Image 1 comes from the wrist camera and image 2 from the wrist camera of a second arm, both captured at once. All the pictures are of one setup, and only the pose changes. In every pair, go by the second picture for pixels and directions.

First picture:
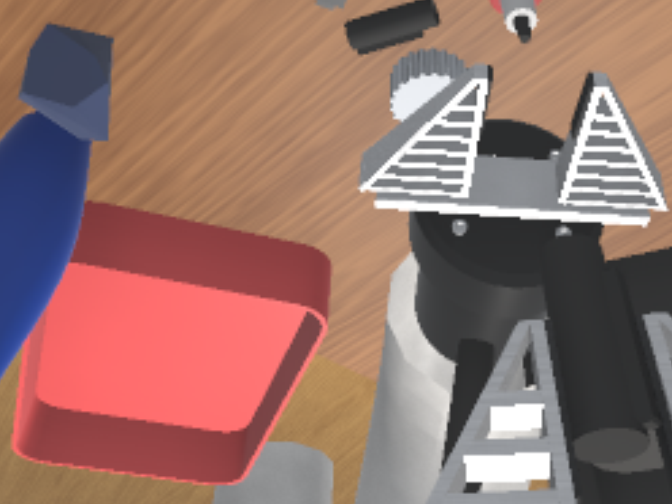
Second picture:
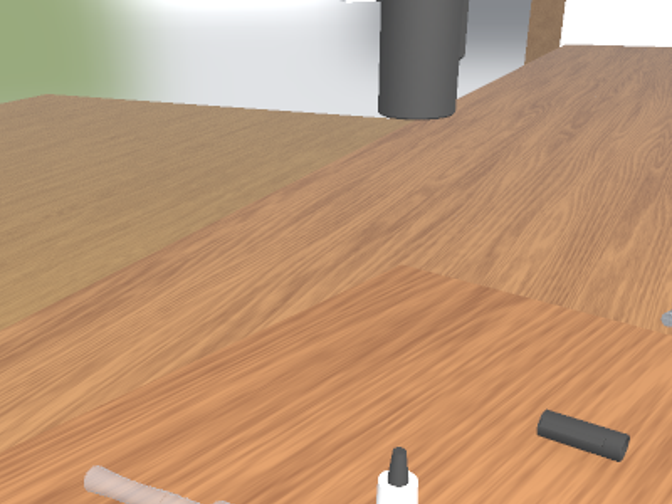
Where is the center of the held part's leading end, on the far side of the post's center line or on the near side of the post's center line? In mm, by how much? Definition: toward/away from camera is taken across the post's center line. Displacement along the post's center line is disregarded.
0.0 mm

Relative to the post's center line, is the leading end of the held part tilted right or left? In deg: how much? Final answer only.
0°

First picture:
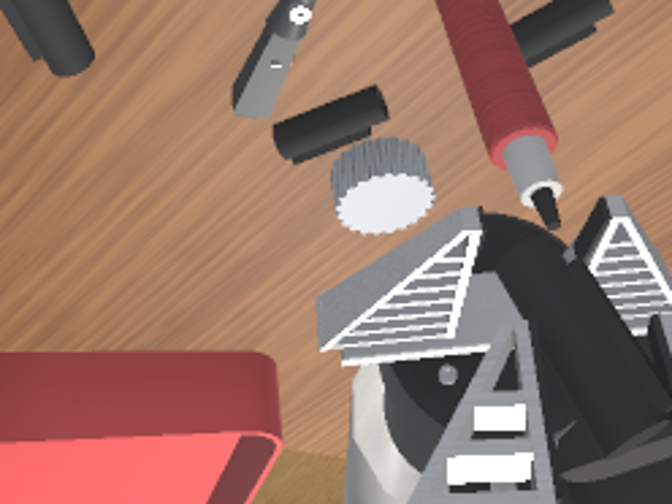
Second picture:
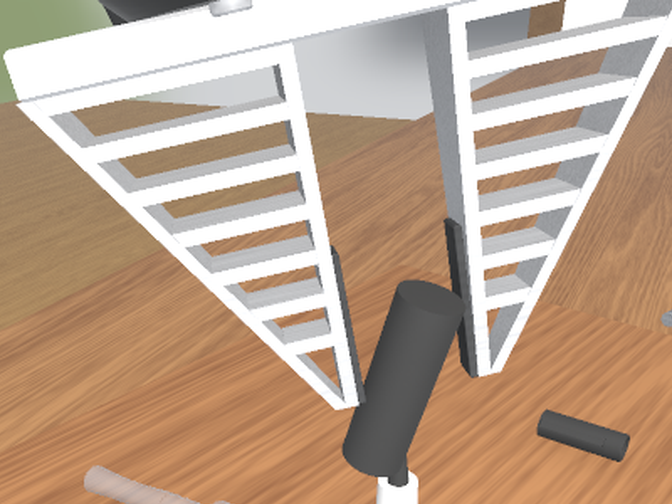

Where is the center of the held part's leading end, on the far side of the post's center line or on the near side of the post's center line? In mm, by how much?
Near side, 4.9 mm

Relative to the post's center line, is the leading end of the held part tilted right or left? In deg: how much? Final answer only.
Left, 15°

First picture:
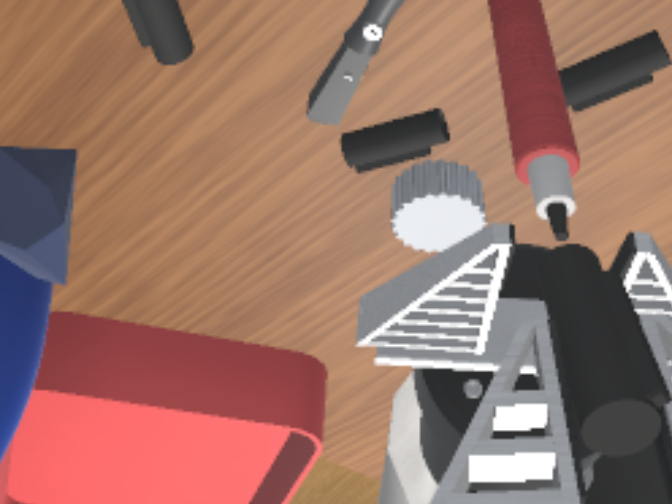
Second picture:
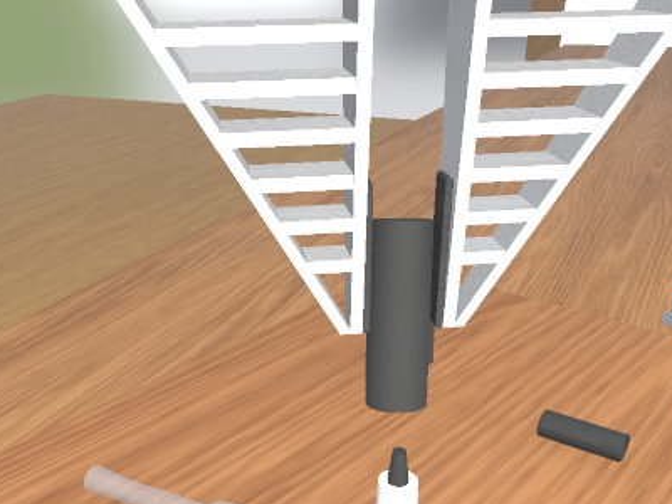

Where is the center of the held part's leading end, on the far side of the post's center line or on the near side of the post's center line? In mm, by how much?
Far side, 2.4 mm

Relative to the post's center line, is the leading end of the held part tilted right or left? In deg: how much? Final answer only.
Right, 1°

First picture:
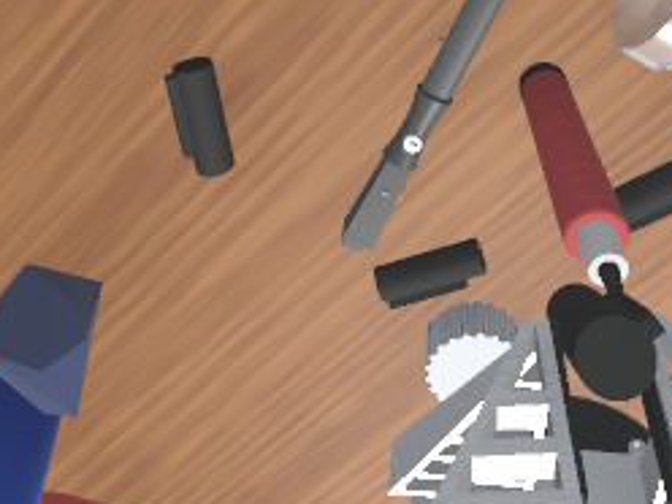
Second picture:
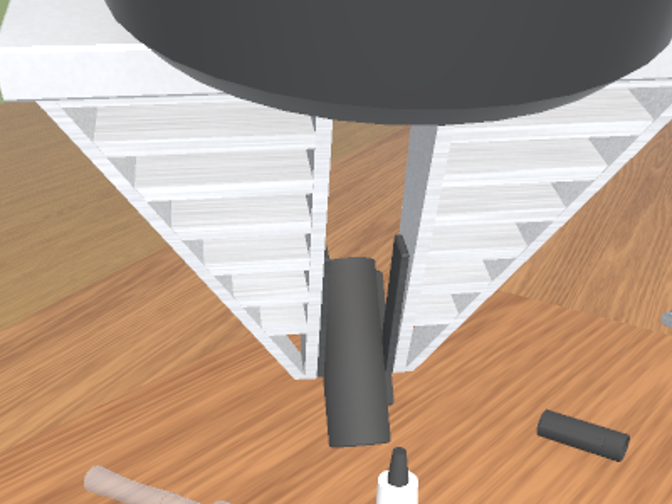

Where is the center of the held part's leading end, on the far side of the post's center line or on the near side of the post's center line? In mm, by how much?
Near side, 3.2 mm

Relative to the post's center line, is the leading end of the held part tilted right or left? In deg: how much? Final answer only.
Right, 7°

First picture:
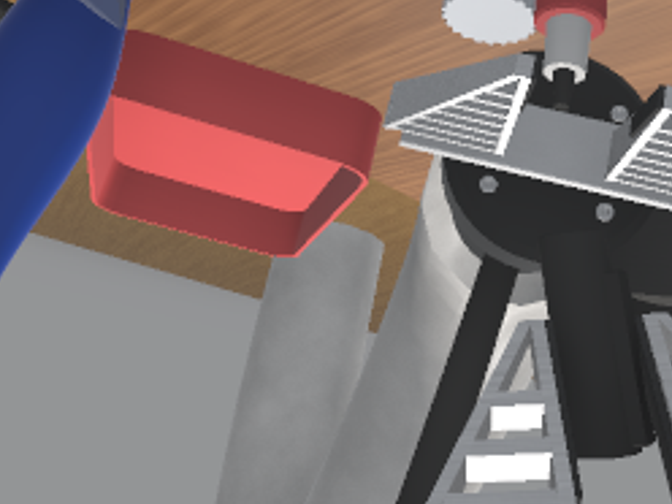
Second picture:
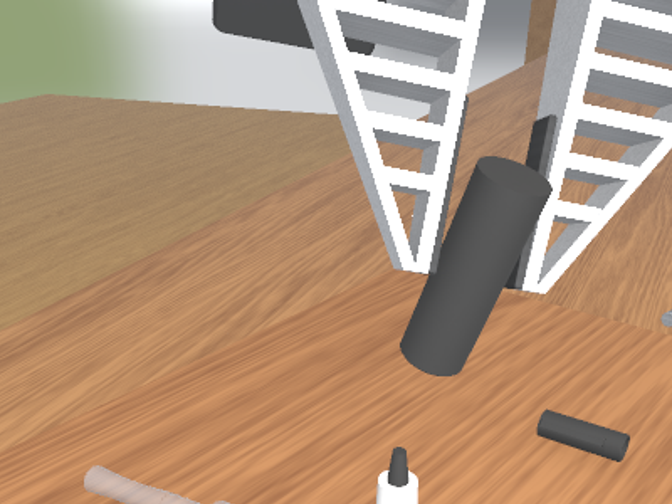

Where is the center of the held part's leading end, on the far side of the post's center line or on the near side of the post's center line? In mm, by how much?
Near side, 2.7 mm

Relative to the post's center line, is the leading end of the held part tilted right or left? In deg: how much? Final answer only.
Left, 17°

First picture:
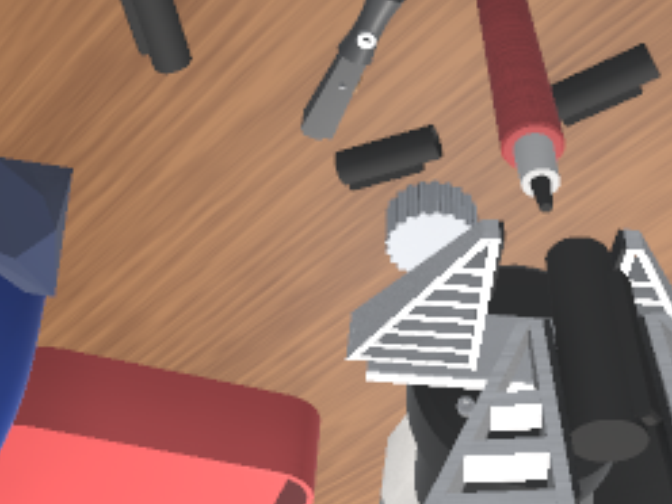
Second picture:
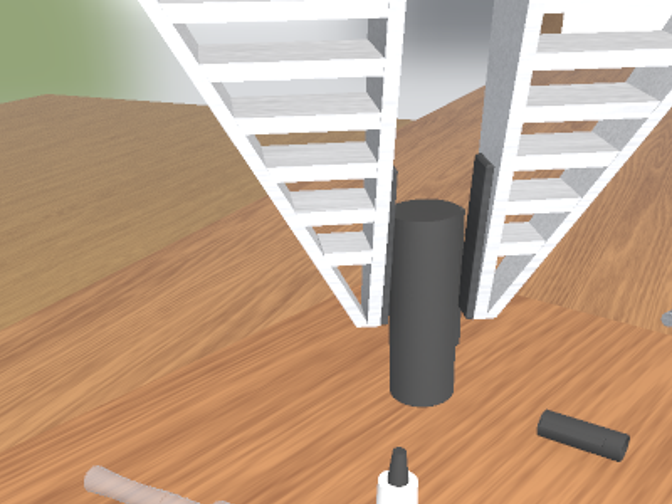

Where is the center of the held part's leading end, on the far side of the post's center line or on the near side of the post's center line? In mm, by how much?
Far side, 1.1 mm

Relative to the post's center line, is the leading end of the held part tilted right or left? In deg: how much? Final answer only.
Right, 3°
